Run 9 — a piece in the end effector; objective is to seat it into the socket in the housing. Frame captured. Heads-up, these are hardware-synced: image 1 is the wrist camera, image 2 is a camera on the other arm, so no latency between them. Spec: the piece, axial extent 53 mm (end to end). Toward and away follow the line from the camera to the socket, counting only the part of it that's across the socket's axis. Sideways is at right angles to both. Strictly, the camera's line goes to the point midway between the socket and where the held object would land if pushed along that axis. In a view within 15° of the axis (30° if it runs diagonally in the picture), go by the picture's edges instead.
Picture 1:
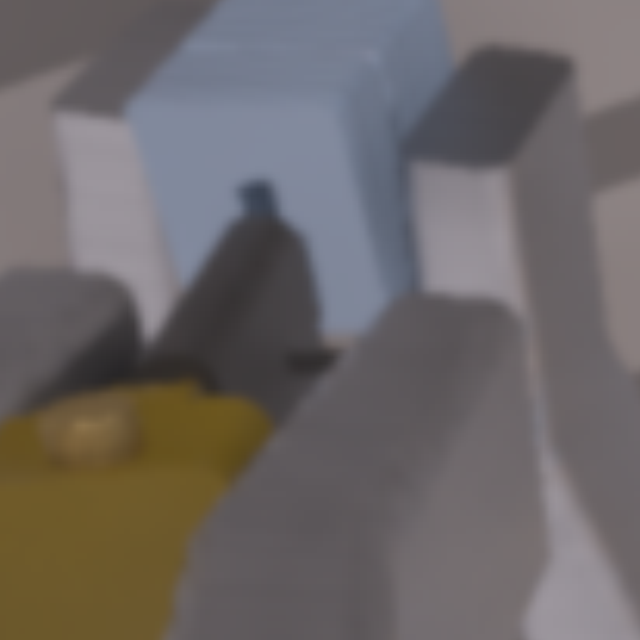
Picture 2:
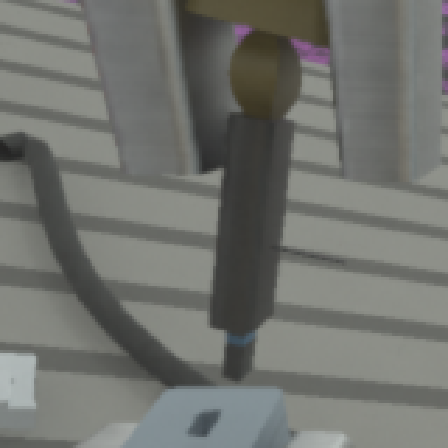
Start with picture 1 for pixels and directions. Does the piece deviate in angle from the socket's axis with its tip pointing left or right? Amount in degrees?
left, 2 degrees

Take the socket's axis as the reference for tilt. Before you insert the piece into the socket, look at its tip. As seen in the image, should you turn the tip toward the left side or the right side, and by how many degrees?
The right side, 2 degrees

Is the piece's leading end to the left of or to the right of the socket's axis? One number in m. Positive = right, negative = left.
0.0044

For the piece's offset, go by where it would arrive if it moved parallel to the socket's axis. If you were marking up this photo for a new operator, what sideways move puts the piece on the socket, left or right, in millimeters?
Left, 4.4 mm

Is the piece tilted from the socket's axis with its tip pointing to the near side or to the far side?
far side

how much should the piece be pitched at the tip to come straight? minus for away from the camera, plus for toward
+17°

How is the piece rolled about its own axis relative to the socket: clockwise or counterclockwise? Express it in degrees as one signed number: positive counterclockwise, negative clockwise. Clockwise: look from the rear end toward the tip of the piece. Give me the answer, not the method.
2

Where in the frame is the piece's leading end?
(299, 275)

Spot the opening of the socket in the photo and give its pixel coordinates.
(262, 222)

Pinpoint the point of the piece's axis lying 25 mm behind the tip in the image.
(224, 410)

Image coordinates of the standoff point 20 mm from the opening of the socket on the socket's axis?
(154, 367)

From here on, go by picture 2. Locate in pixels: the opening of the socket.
(203, 422)

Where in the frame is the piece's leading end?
(236, 374)

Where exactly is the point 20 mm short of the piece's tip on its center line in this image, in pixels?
(252, 225)

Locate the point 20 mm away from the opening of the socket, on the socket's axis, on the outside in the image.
(171, 283)

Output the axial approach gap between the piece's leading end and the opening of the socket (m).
0.0073 m

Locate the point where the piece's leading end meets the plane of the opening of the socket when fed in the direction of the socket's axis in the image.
(246, 422)

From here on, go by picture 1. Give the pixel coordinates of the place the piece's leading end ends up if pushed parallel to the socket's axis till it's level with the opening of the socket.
(334, 224)

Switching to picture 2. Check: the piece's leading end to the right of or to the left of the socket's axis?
right
